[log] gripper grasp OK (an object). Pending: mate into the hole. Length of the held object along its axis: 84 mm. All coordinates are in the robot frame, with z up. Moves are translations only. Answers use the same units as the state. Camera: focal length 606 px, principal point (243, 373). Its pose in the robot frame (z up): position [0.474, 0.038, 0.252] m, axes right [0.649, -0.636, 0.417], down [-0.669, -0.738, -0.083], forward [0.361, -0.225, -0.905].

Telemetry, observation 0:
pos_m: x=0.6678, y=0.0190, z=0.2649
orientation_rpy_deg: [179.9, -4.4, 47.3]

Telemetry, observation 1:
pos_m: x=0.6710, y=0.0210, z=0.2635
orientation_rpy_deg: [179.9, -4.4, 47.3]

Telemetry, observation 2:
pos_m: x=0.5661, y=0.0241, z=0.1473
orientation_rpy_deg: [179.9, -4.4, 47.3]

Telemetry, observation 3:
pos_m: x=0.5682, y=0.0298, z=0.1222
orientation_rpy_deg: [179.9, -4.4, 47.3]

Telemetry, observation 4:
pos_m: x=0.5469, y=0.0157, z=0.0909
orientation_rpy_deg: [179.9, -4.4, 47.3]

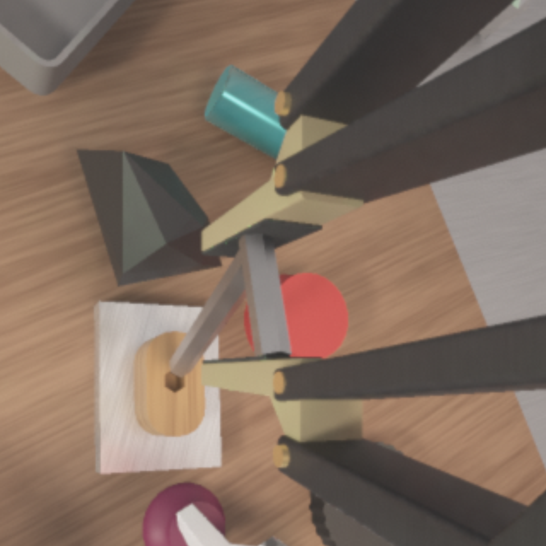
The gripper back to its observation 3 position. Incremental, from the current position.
x=0.0213, y=0.0141, z=0.0313
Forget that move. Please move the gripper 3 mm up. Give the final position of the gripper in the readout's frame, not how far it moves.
x=0.5469, y=0.0157, z=0.0939
